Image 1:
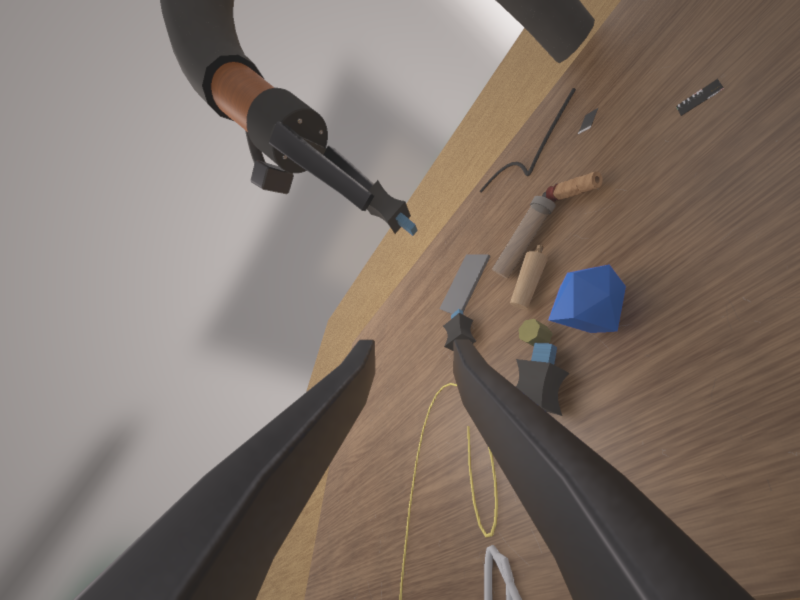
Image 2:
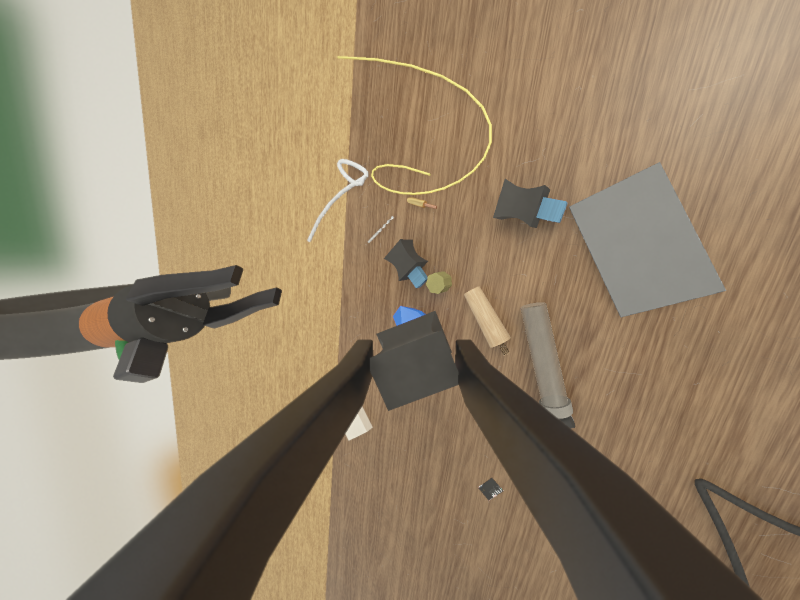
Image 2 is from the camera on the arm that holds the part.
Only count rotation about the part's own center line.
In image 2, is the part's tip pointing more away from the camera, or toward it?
Away

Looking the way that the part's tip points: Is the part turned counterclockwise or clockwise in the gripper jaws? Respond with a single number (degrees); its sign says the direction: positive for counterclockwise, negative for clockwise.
22.0

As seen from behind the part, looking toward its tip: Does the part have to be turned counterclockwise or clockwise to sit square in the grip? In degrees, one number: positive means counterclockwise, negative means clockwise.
-22.0
